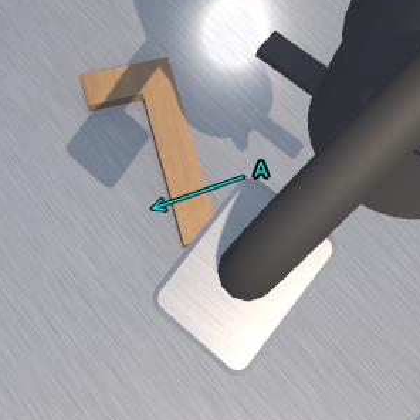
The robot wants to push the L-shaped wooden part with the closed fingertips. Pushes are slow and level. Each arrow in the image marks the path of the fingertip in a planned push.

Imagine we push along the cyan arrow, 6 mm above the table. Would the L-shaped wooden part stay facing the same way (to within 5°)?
No
